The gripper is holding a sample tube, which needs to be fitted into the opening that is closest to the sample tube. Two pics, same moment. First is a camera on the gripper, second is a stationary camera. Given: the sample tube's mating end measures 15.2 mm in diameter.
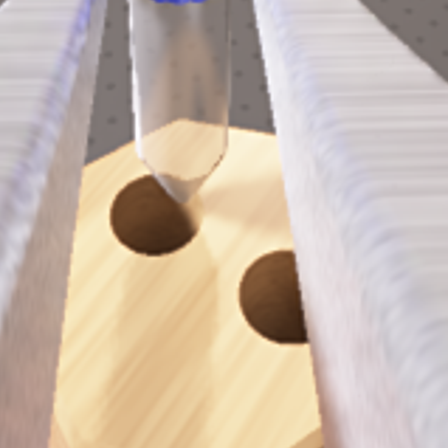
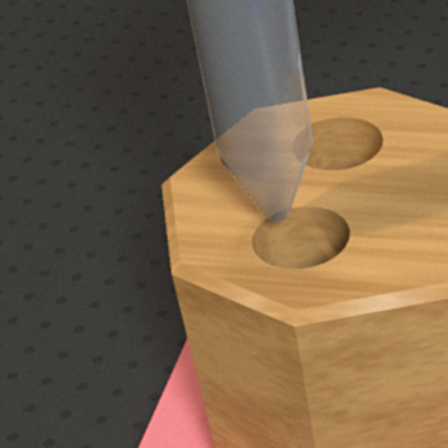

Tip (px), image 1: [182, 193]
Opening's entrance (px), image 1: [156, 213]
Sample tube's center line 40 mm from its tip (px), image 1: [180, 25]
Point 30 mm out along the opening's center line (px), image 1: [148, 92]
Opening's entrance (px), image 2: [300, 236]
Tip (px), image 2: [277, 215]
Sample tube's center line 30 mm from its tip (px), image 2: [249, 55]
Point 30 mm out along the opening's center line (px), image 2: [276, 80]
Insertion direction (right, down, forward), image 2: [0.08, 0.71, 0.70]
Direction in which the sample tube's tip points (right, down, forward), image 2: [0.08, 0.72, 0.69]
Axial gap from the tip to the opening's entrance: 2.2 mm
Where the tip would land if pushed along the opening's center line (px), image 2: [278, 225]
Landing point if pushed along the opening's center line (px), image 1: [183, 201]

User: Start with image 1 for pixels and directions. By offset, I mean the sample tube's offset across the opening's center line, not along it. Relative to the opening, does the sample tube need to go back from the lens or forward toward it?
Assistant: Forward toward the lens, 1.9 mm.
